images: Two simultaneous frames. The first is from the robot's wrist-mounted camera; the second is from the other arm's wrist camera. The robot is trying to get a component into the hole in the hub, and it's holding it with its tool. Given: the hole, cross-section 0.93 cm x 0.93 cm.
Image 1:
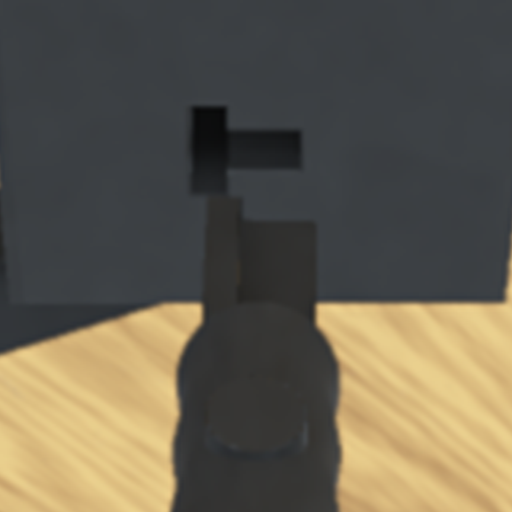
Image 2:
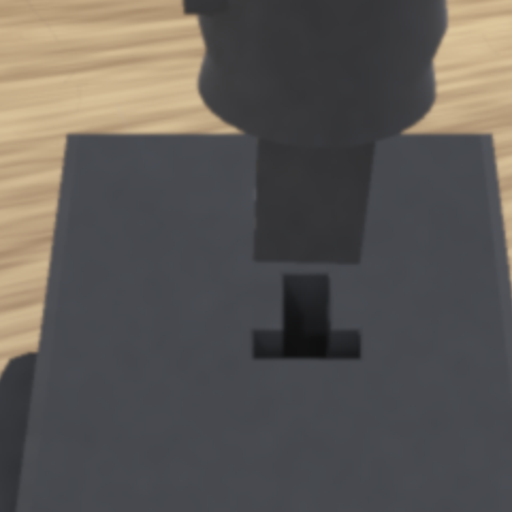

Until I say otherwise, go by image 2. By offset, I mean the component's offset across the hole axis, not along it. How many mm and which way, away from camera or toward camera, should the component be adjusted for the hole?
1.3 mm toward the camera.

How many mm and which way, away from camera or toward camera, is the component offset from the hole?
1.3 mm away from the camera.

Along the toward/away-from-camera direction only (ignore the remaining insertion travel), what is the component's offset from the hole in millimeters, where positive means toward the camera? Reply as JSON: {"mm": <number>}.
{"mm": -1.3}

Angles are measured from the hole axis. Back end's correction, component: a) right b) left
b

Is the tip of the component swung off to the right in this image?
No.

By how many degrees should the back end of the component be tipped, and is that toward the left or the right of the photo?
2°, toward the left.
